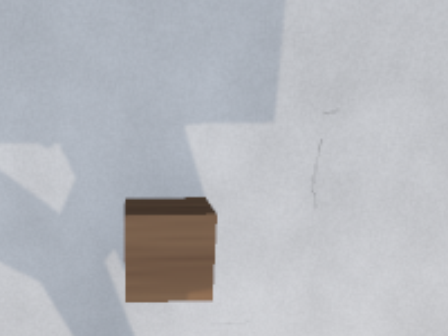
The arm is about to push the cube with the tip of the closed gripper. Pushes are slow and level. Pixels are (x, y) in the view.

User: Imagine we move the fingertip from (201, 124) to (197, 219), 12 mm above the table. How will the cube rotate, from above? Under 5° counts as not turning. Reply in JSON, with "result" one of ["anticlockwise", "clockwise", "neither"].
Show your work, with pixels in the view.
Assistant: In the view, it goes mostly down.
The center of mass is at (166, 247).
The push's line passes right of the center of mass.
Pushing down, right of the center of mass, turns it clockwise.
Answer: {"result": "clockwise"}
